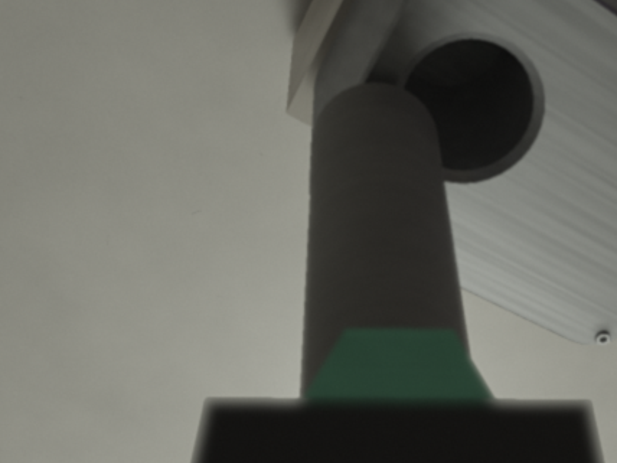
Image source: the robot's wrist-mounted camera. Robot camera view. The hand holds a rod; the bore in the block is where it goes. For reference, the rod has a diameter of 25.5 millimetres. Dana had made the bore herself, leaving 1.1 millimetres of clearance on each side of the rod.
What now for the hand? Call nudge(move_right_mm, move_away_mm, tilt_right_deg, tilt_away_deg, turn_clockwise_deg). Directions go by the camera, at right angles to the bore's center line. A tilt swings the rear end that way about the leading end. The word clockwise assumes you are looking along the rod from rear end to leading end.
nudge(19.5, -1.8, 0, 0, 0)
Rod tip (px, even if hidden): (375, 140)
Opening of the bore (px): (468, 112)
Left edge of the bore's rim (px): (401, 122)
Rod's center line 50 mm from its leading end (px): (382, 284)
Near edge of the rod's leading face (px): (366, 89)
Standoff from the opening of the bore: 2.4 mm
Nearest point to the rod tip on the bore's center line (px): (469, 118)
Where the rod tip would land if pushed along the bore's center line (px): (375, 135)
